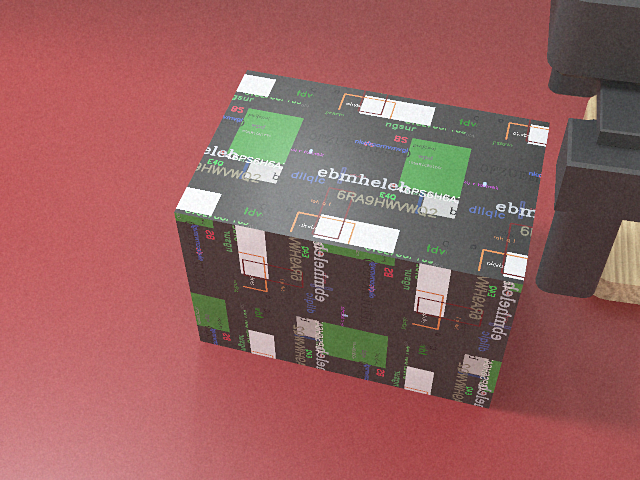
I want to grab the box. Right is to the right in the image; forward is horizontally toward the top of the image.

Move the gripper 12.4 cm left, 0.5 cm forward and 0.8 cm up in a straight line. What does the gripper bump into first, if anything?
Nothing
